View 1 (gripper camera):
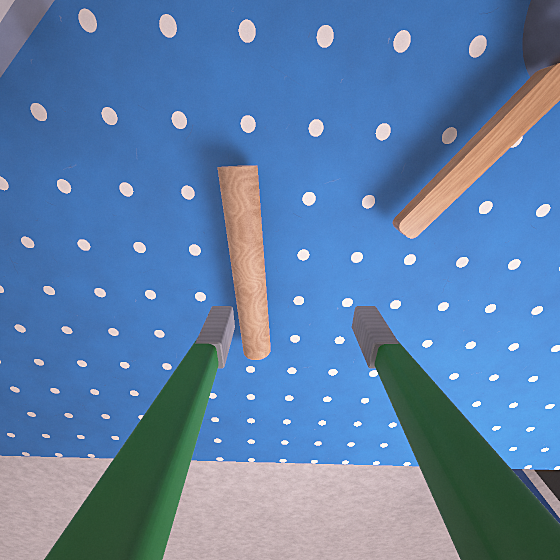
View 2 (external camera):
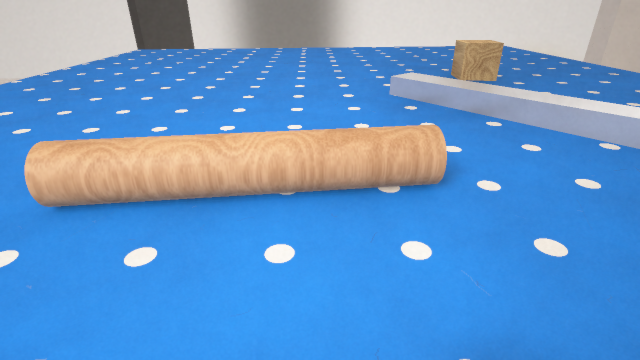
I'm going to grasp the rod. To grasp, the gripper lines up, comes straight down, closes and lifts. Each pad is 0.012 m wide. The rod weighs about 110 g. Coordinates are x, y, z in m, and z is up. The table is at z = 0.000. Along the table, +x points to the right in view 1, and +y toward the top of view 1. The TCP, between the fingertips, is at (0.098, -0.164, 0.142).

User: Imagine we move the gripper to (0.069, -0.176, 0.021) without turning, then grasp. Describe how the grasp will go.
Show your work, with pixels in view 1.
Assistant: Open fingertips: (225, 253) and (288, 253)
Their height above the table: 0.021 m
Way in: clear.
The fingers overlap it by 0.013 m from their tips.
Width at the pads: 0.032 m
Once gripped, the pads press on it about 15° from head-on.
Weight: about 110 g
Center of mass: (249, 275), 0.026 m horizontally from the middle of where it's gripped
The pads can hold that.
Answer: It's held firmly, and lifts cleanly.
